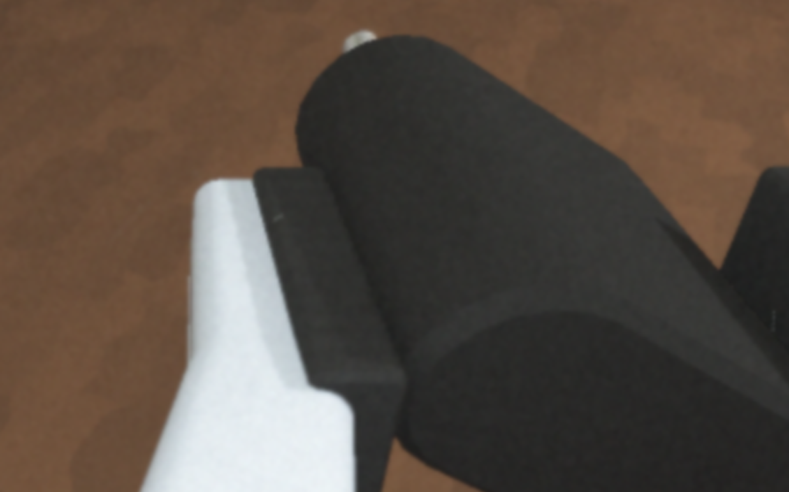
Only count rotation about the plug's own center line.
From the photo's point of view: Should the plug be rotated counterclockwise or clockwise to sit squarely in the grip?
counterclockwise

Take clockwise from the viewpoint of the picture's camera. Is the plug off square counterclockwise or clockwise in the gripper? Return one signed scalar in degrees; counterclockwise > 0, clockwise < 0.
-31

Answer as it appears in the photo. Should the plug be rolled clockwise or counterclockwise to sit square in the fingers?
counterclockwise

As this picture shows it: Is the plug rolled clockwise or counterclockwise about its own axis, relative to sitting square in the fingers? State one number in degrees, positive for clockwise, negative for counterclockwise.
31
